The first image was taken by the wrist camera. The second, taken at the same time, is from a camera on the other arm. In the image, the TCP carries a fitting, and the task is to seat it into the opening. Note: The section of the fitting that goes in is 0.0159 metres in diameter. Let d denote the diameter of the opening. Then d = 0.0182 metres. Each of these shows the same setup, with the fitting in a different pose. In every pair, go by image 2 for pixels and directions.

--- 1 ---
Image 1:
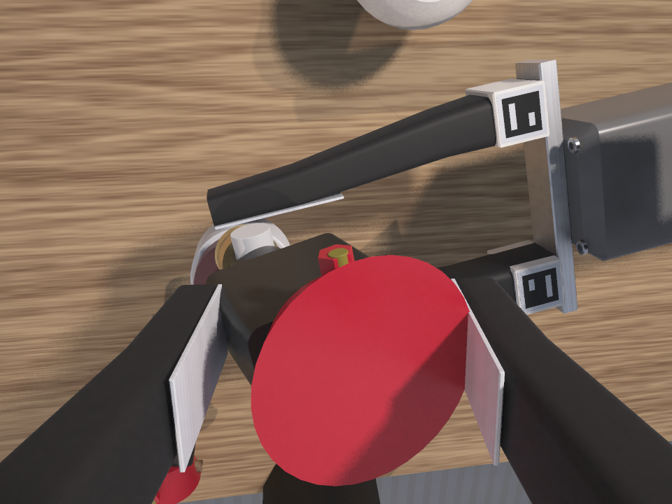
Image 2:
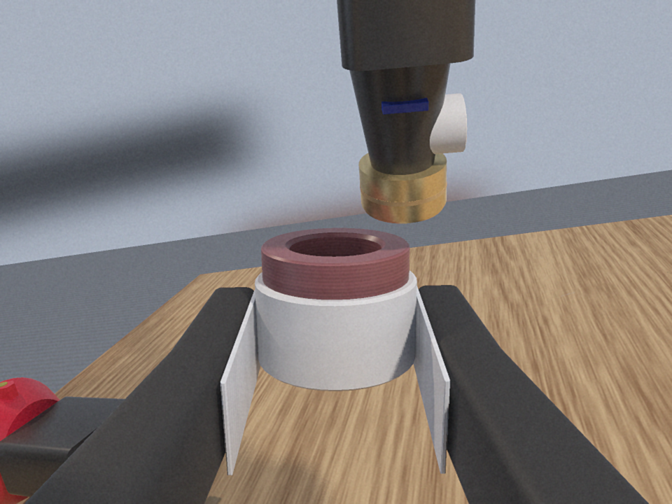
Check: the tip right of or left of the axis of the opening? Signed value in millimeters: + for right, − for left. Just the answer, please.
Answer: 13.1
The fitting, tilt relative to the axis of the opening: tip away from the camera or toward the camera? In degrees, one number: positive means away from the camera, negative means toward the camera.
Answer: 17
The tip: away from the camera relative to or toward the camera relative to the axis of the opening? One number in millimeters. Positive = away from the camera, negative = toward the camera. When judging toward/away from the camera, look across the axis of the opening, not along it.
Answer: -2.4
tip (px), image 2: (403, 203)
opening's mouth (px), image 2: (335, 243)
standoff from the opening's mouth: 8.3 mm

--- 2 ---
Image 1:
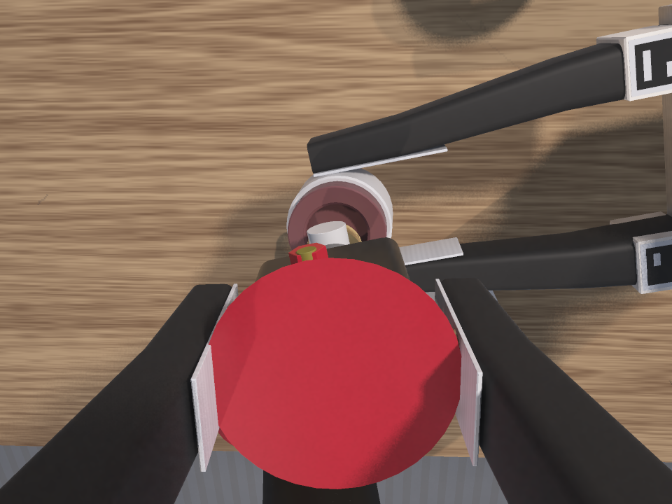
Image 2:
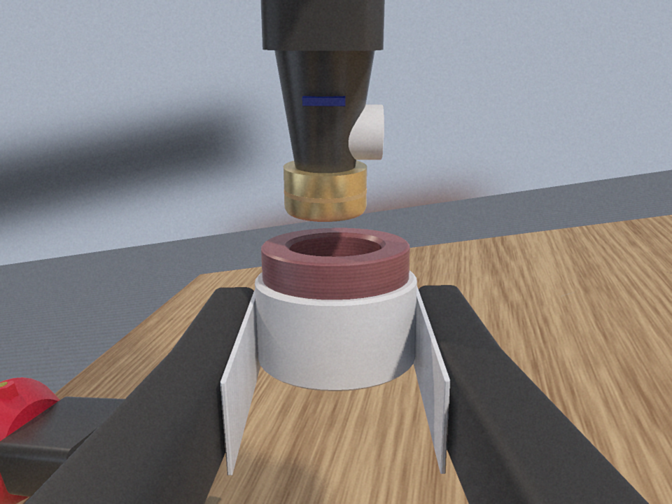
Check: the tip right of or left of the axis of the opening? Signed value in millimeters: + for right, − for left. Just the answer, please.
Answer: -1.9
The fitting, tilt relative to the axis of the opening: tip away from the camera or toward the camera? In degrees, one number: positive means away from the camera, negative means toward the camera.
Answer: 6
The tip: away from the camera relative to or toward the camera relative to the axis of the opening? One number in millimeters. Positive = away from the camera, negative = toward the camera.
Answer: 0.3
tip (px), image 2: (325, 209)
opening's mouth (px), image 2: (335, 243)
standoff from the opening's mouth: 6.7 mm

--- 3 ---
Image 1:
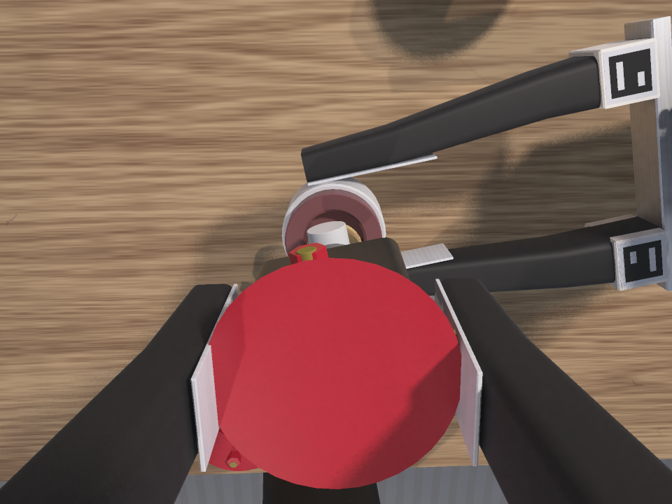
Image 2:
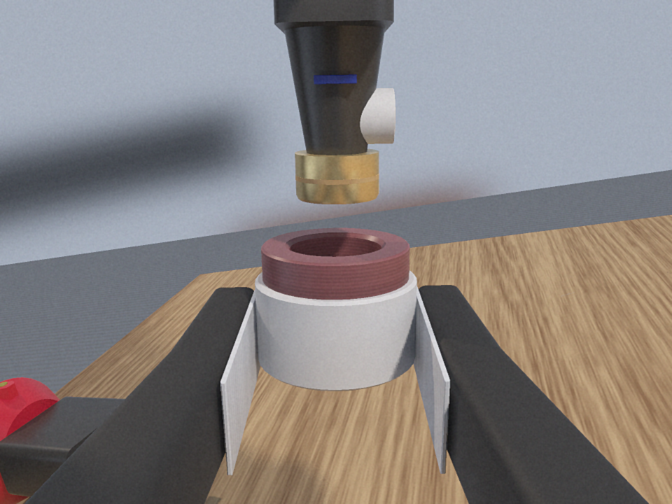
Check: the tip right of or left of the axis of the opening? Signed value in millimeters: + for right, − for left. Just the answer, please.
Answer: 0.5
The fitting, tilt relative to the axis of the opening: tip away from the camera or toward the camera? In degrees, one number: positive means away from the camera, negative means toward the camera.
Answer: 0
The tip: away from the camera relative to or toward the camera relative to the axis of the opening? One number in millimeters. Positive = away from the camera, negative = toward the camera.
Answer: -0.5
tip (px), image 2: (337, 197)
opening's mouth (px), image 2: (335, 243)
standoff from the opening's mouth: 9.3 mm

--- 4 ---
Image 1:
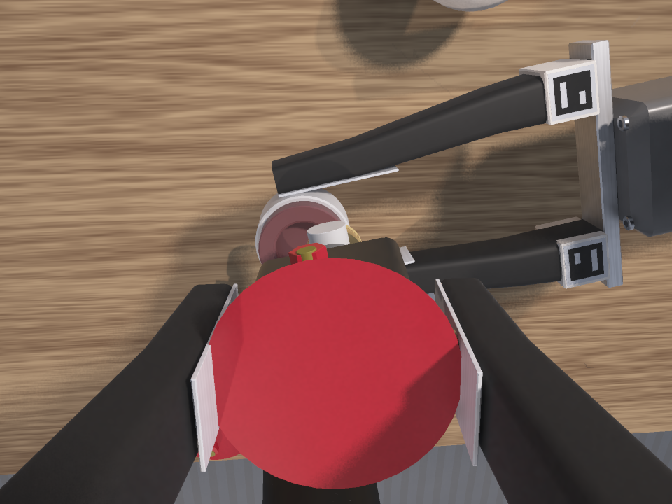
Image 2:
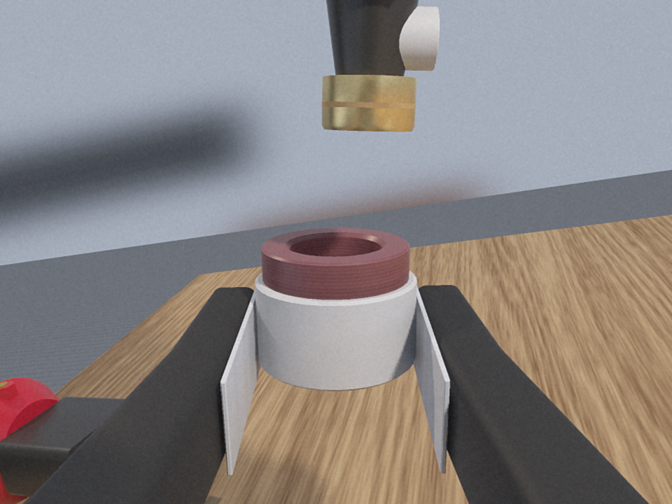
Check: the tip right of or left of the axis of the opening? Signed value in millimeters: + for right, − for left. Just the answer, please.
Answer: 6.1
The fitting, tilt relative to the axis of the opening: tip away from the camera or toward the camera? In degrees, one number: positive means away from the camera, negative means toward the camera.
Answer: -2
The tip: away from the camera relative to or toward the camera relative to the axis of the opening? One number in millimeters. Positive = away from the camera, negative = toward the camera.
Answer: -10.2
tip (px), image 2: (367, 130)
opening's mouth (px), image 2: (335, 243)
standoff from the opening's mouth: 22.6 mm

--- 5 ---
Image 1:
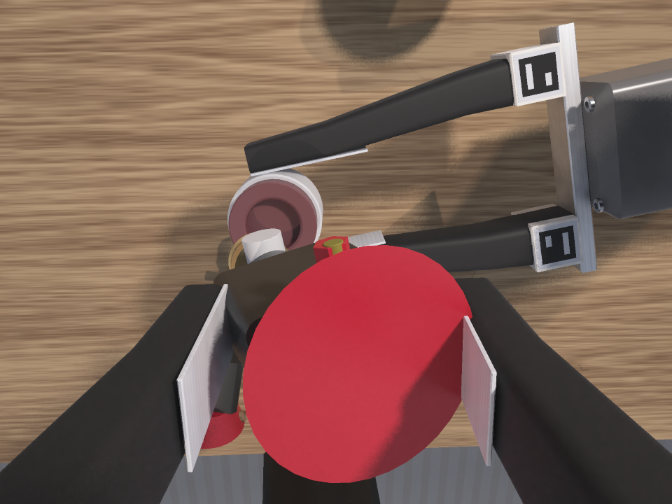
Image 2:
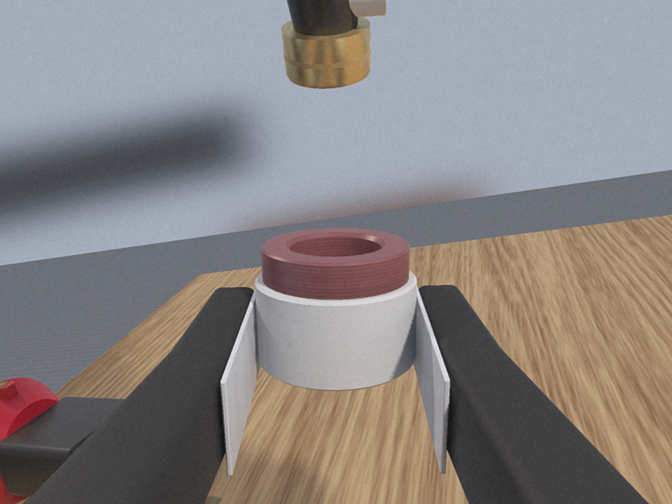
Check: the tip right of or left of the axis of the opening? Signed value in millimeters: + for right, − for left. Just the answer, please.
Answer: -0.8
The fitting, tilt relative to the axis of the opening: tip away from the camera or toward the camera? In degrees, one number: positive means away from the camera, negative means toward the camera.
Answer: 22
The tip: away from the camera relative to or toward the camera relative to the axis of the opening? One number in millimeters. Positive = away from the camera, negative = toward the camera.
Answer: 1.8
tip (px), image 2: (328, 73)
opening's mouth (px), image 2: (335, 243)
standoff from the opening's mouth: 32.4 mm
